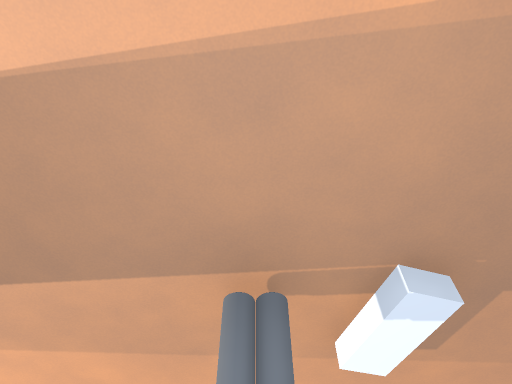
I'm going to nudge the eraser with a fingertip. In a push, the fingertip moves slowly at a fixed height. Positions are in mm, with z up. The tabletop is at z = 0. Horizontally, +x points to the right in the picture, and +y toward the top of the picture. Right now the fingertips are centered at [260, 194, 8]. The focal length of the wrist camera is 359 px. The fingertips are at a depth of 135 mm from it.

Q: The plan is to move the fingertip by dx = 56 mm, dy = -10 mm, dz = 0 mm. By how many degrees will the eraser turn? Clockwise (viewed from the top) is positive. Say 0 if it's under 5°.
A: 35

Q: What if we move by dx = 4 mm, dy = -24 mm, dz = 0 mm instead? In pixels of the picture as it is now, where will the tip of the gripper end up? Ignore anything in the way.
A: [265, 337]
